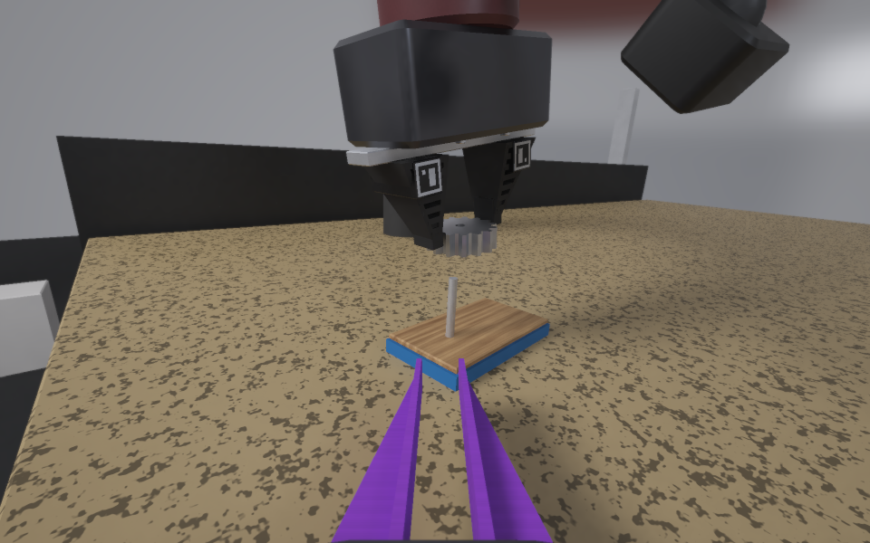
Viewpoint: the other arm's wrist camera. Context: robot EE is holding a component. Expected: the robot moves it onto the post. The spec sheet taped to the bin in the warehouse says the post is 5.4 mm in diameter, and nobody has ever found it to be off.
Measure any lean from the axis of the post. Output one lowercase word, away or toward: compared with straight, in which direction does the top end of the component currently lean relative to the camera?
toward

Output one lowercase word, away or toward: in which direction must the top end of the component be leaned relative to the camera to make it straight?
away

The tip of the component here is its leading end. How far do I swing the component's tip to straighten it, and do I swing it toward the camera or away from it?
5.0°, toward the camera

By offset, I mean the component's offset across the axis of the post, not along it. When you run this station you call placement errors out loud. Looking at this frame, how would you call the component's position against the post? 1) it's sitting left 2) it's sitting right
2

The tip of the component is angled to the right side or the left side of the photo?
It is angled to the right side.

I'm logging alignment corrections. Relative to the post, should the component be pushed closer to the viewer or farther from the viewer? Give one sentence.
It should be pushed closer to the viewer.

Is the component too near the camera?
No
